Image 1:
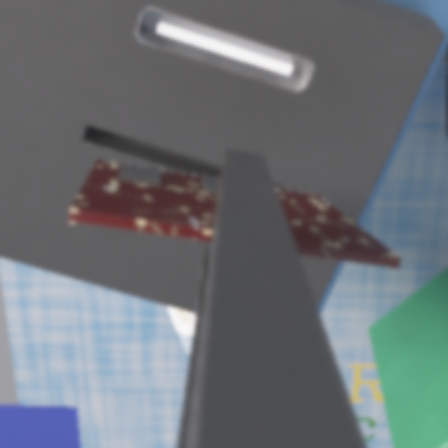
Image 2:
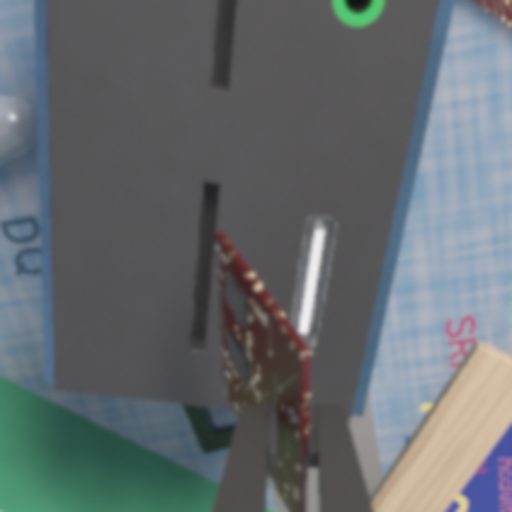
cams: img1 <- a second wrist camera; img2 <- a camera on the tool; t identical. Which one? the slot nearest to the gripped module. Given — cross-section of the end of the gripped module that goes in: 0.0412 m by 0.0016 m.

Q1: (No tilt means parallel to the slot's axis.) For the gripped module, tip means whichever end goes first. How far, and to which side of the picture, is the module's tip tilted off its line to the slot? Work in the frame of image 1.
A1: 5° to the left
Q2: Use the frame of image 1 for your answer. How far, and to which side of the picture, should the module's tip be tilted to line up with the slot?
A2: 5° to the right
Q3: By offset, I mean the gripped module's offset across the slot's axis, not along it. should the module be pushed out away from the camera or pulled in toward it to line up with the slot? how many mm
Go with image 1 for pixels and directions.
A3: pushed out away from the camera, 5 mm
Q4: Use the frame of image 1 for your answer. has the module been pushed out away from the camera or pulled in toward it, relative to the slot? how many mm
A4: pulled in toward the camera, 5 mm
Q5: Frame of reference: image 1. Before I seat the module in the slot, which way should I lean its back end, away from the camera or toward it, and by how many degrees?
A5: Away from the camera, by 21 degrees.
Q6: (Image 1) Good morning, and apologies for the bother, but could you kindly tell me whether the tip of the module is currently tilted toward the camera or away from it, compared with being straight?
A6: Away
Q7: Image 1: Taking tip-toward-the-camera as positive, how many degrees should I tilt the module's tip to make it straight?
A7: 21 degrees
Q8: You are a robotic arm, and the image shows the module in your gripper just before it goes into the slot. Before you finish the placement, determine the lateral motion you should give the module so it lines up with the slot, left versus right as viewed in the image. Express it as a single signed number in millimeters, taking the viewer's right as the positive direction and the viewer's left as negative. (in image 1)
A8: -5 mm
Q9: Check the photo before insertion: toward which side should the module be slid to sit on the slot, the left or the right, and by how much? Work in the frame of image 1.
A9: The left, 5 mm
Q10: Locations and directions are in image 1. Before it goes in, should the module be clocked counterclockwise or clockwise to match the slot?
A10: clockwise
